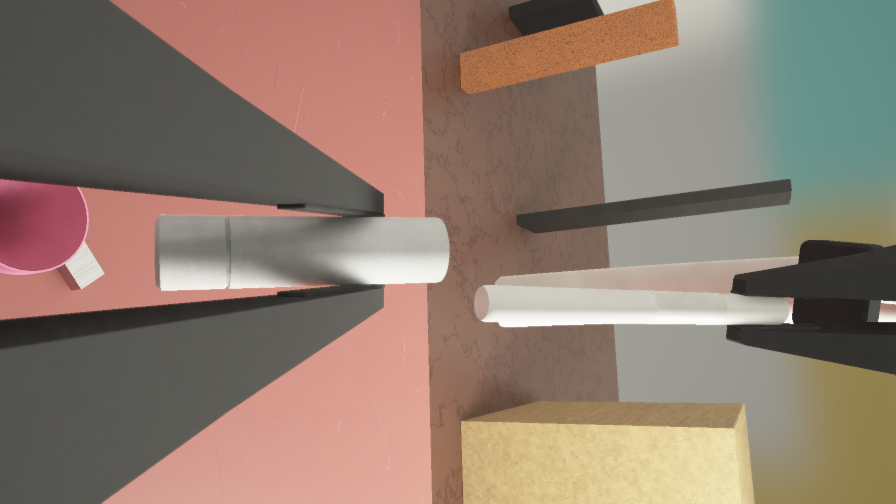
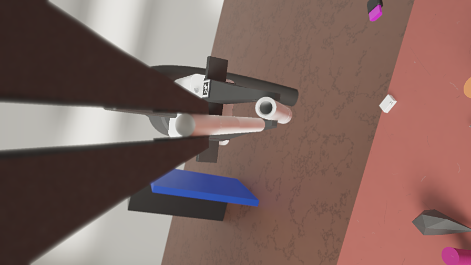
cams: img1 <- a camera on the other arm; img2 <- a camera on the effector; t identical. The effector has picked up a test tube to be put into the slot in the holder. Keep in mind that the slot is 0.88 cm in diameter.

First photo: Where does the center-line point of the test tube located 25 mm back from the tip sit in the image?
(577, 305)
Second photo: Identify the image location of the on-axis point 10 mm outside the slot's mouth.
(261, 105)
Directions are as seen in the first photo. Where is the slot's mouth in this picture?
(436, 250)
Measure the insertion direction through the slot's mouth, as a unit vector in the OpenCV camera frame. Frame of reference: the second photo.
[0.35, 0.04, 0.94]
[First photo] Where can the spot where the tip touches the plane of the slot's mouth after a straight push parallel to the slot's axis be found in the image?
(437, 305)
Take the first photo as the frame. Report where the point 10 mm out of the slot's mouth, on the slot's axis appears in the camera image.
(479, 249)
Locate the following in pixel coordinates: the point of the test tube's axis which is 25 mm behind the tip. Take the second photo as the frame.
(245, 124)
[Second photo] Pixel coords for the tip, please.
(259, 124)
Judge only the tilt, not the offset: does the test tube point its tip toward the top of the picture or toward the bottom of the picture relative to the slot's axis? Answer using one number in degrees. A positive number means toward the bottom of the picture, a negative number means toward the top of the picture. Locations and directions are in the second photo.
-3
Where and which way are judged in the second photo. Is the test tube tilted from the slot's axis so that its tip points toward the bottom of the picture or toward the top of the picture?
Up
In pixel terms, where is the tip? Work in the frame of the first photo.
(481, 303)
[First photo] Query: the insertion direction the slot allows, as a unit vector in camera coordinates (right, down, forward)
[-0.92, 0.01, -0.39]
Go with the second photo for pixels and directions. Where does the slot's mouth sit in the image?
(265, 107)
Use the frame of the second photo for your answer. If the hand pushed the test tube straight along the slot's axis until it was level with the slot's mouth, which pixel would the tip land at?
(263, 125)
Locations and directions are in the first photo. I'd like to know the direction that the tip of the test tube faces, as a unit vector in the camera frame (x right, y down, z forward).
[-0.92, -0.05, -0.39]
